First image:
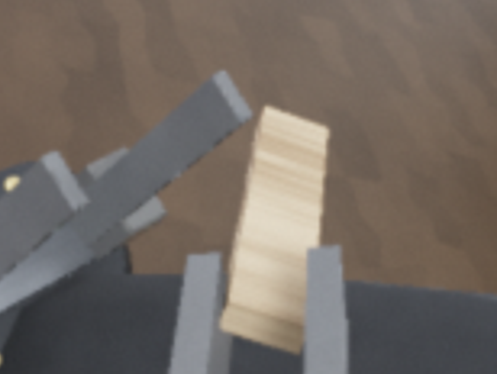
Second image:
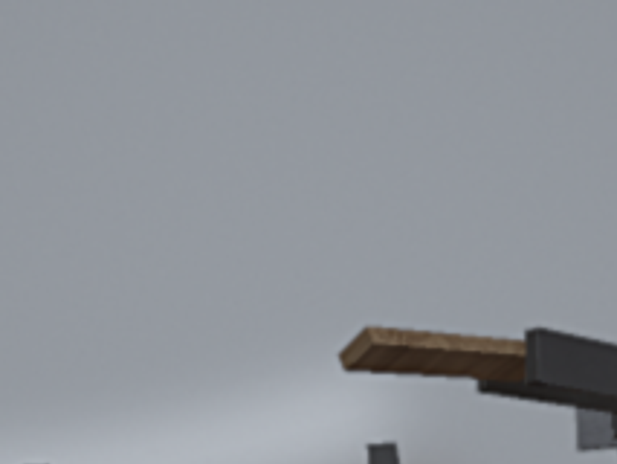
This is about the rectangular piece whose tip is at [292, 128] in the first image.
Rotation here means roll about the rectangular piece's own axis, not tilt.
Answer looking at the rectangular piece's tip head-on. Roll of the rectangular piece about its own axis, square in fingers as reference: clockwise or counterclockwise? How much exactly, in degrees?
25° counterclockwise
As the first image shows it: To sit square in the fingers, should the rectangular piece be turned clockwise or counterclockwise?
Counterclockwise
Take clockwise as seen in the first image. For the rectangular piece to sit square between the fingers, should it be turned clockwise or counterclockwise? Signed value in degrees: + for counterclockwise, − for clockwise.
25
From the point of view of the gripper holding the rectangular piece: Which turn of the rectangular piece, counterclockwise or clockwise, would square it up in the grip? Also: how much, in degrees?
25° counterclockwise
